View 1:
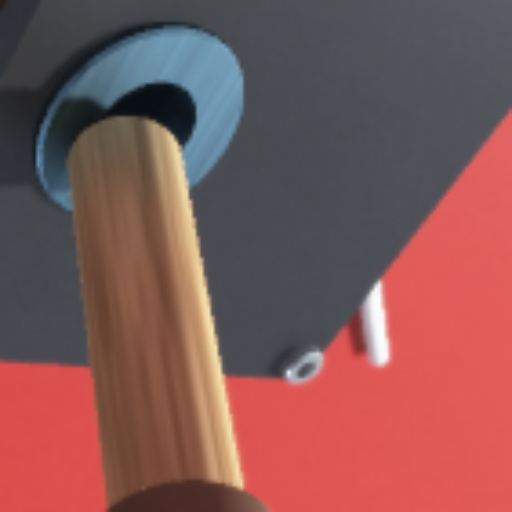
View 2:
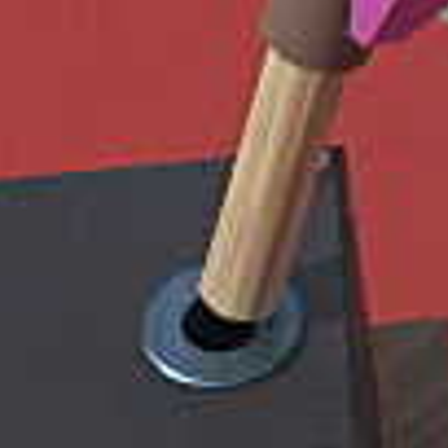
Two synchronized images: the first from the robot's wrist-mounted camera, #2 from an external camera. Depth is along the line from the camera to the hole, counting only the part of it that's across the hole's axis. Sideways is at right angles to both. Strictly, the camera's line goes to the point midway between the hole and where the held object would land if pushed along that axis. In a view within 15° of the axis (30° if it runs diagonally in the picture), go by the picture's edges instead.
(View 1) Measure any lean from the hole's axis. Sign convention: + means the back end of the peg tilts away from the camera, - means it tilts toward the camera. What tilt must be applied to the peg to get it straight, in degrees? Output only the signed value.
+13.2
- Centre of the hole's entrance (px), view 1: [144, 132]
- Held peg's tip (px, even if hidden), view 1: [123, 156]
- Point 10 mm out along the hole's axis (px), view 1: [190, 198]
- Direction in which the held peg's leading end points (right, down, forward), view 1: [-0.15, -0.82, 0.55]
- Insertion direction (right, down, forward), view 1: [-0.48, -0.78, 0.41]
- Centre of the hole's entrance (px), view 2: [222, 321]
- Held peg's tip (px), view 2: [237, 300]
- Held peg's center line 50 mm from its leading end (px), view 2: [320, 23]
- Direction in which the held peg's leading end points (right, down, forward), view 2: [-0.22, 0.83, 0.52]
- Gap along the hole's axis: 1.7 mm
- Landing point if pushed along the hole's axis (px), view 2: [238, 308]
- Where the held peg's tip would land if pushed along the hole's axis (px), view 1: [116, 145]
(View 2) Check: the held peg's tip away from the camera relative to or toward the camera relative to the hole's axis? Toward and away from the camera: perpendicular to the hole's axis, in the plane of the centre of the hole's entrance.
Away
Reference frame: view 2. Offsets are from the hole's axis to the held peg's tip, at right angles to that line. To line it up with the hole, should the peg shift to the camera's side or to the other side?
the camera's side
